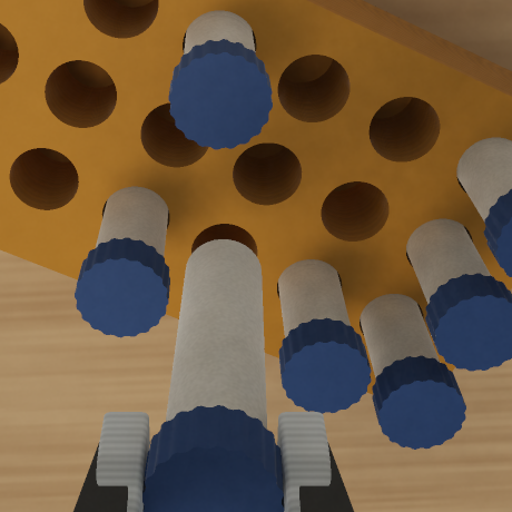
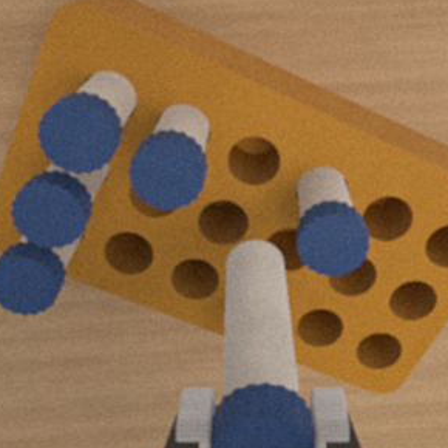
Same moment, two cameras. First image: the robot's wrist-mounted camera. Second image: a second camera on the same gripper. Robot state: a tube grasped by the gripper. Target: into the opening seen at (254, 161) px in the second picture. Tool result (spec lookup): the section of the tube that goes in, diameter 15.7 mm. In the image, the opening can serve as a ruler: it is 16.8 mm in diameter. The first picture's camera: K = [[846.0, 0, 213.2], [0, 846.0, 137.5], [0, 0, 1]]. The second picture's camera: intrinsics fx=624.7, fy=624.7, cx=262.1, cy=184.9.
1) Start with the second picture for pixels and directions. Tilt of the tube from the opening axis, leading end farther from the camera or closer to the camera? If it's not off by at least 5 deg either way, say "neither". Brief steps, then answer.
Leading end at (255, 262)
50 mm back along its center line: (261, 399)
If it were straight, that would be at (252, 391)
The difference has a component of 8.1 px farther from the camera
At about 3.8 px/mm, that's 8.1 / 3.8 = 2.1 mm
Its rear end leans asin(2.1 / 50) = 2° that way, so its leading end points closer to the camera
Answer: neither
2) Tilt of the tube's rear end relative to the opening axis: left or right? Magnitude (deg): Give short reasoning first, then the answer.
Leading end at (255, 262)
50 mm back along its center line: (261, 399)
If it were straight, that would be at (252, 391)
The difference has a component of 8.9 px right
At about 4.91 px/mm, that's 8.9 / 4.91 = 1.8 mm
Its rear end leans asin(1.8 / 50) = 2° that way, so its leading end points left
Answer: 2 deg right
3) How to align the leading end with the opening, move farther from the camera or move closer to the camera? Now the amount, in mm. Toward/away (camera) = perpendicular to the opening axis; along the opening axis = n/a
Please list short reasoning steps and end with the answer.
The second picture: leading end at (255, 262), opening at (254, 161)
The first picture: leading end at (223, 270), opening at (224, 252)
Let g be the gap along the axis, d the offset away from the second picture's camera, and s the offset to the right in the second picture
s ≈ 1.1 mm
In the second picture it looks 27.9 mm out along the axis: 0.37 g + 0.93 d - 0.01 s = 27.9
In the first picture it looks 3.7 mm out along the axis: 0.51 g - 0.86 d - 0.05 s = 3.7
Solving: g = 34.7 mm, d = 16.2 mm
Answer: 16.2 mm closer
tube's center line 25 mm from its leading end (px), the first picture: (220, 340)
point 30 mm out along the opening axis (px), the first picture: (225, 323)
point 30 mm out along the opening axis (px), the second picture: (252, 202)
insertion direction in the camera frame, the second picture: [0.00, -0.41, 0.91]
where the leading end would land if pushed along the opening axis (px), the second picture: (256, 207)
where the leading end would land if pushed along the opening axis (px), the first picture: (222, 195)
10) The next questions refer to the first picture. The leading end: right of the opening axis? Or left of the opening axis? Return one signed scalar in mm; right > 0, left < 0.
-0.2
